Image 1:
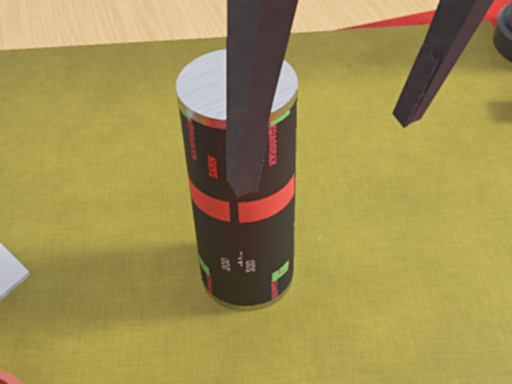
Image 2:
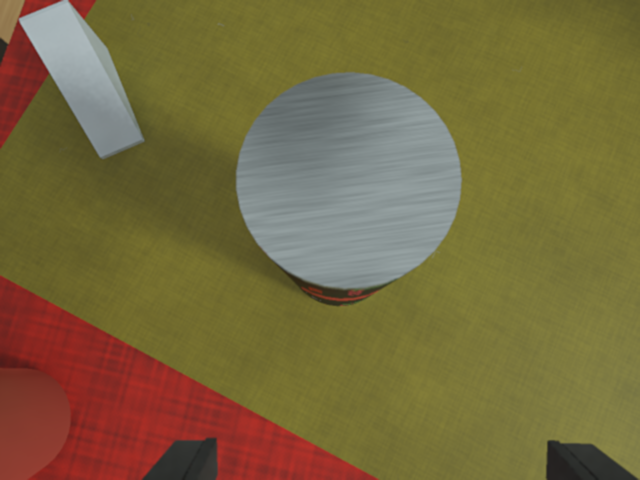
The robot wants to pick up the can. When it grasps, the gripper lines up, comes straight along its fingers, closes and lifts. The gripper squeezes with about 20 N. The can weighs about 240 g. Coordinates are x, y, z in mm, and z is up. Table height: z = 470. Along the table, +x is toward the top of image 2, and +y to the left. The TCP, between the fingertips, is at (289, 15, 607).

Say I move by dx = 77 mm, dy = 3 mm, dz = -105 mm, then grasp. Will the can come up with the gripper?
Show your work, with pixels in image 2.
Open fingertips: (273, 212) and (418, 212)
Their height above the table: 32 mm
Way in: clear.
The fingers overlap it by 106 mm from their tips.
Width at the pads: 52 mm
Once gripped, the pads press on it about 5° from head-on.
Weight: about 240 g
Center of mass: (341, 231)
The pads can hold that.
Answer: Yes.

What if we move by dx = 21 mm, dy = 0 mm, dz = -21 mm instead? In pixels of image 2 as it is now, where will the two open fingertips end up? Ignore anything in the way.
(241, 347) and (500, 348)
